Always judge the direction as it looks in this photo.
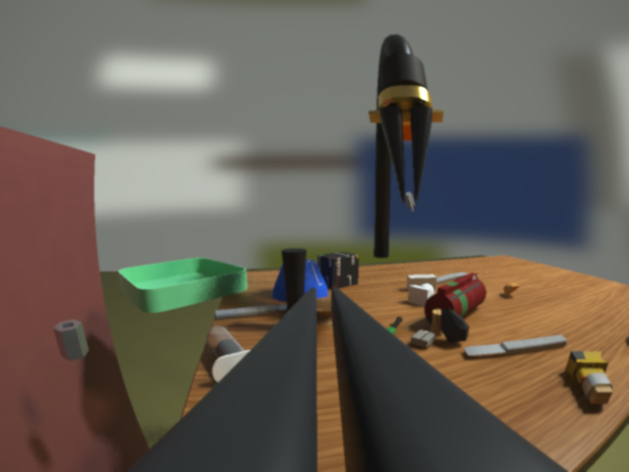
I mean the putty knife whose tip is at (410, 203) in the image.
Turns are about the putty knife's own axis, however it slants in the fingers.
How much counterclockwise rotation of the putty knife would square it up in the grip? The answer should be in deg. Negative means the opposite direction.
-16

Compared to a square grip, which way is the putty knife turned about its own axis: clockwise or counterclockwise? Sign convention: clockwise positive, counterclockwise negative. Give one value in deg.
-16

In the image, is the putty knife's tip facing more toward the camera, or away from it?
toward
